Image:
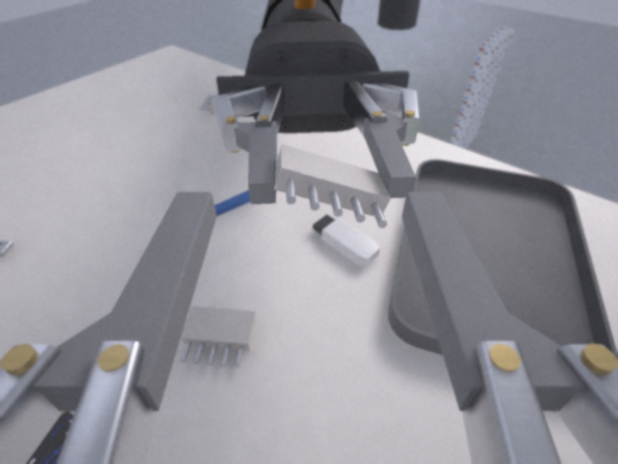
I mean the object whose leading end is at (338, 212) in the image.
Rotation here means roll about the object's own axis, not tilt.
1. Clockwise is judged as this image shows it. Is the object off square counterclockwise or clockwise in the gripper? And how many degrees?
20° clockwise
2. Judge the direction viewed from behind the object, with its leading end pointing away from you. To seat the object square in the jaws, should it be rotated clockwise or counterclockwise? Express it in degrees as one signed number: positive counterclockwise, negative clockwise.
-20
